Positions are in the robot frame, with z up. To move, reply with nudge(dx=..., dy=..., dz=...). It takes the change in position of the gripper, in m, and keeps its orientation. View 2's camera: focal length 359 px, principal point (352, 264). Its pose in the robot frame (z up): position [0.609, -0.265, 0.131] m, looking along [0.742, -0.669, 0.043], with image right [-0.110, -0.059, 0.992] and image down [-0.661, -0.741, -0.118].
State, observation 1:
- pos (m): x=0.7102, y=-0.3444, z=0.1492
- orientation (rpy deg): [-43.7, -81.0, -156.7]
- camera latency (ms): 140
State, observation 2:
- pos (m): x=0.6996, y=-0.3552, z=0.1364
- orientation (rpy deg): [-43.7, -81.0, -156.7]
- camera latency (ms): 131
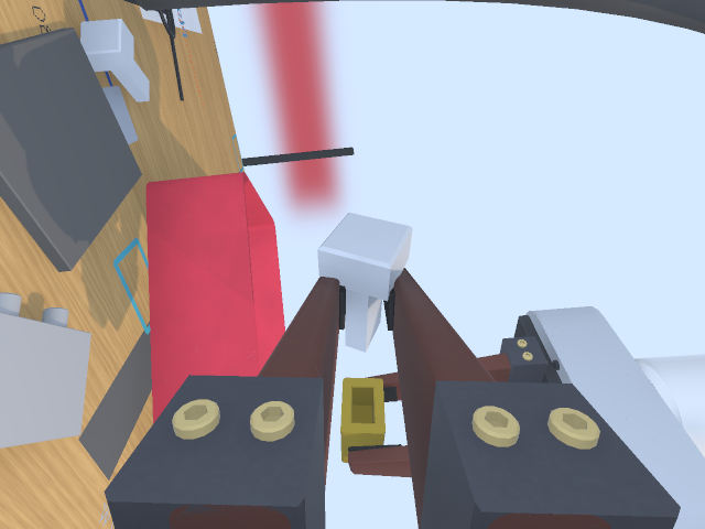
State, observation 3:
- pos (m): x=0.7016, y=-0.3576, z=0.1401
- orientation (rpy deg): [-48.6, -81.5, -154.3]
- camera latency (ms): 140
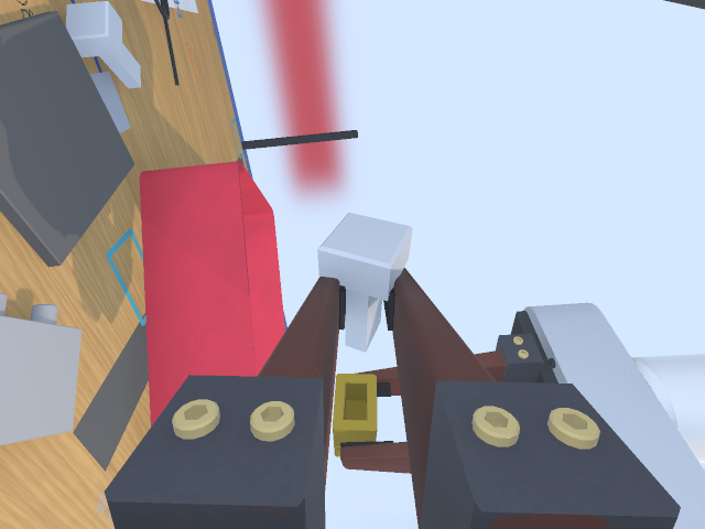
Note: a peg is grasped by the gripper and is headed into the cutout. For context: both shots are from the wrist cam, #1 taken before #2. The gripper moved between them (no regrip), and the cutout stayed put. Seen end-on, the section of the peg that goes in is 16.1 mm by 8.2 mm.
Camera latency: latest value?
140 ms
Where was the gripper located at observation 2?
x=0.6996, y=-0.3552, z=0.1364
